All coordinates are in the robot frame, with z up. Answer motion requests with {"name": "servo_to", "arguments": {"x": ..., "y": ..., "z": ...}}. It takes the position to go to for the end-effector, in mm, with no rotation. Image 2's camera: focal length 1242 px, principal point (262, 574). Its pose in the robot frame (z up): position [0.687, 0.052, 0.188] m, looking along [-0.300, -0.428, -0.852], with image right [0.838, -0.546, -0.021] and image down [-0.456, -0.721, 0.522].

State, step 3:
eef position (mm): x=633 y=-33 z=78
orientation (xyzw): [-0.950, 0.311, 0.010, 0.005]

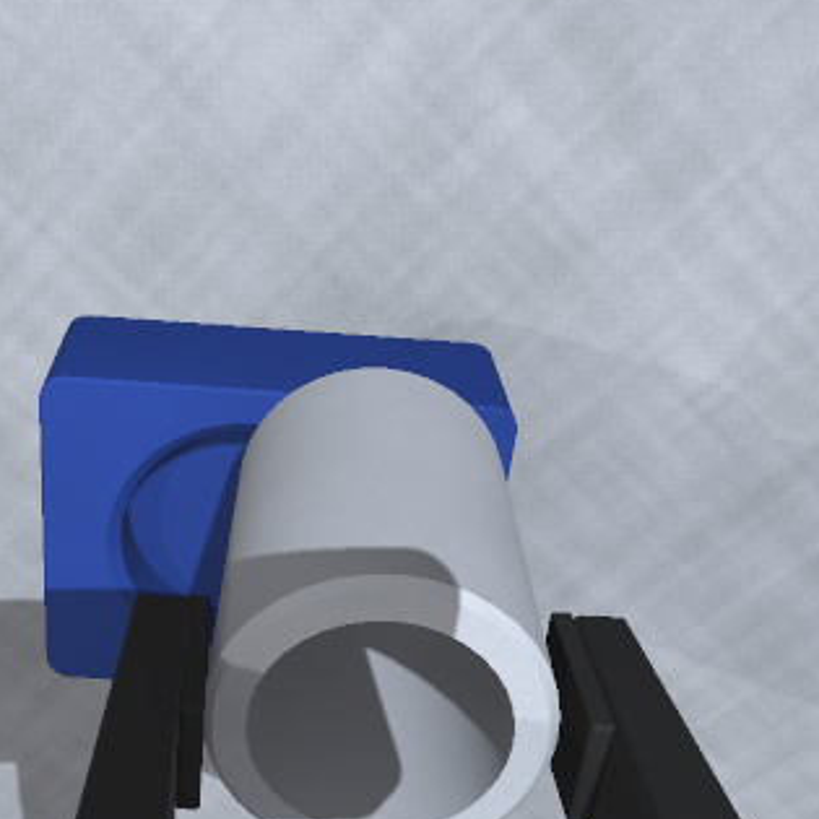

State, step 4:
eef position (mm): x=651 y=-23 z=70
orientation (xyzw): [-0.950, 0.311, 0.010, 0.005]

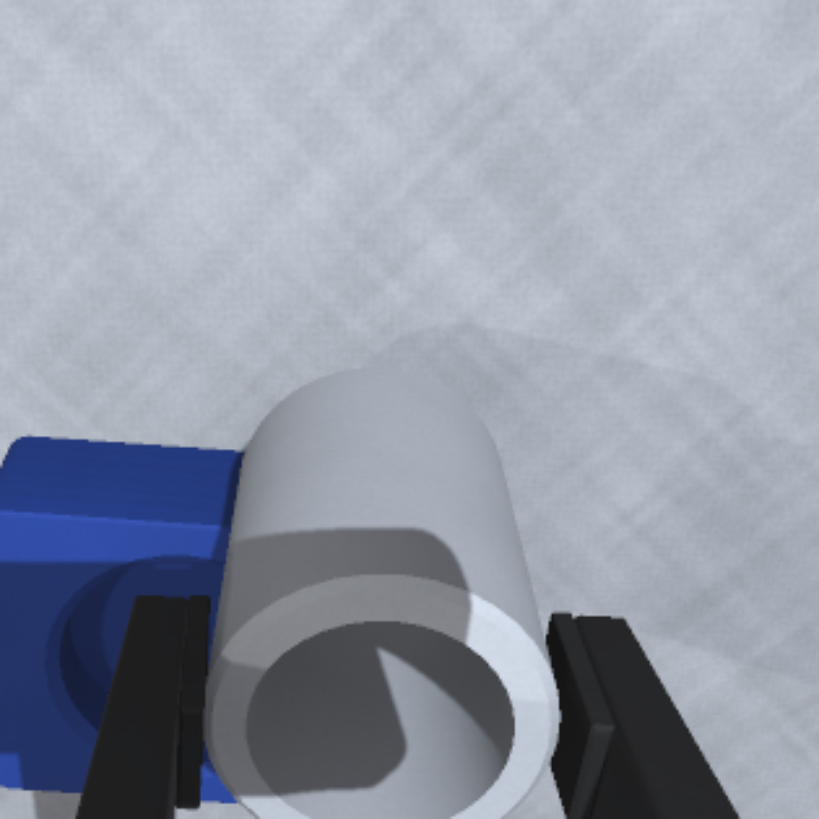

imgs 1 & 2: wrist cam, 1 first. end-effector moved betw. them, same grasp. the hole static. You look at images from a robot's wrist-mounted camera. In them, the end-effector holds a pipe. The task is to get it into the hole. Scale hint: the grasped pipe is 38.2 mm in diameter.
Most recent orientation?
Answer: [-0.950, 0.311, 0.010, 0.005]
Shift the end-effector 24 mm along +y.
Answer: {"name": "servo_to", "arguments": {"x": 651, "y": 1, "z": 70}}
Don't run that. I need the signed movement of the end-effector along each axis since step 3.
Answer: x=18 y=10 z=-8
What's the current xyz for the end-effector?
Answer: x=651 y=-23 z=70
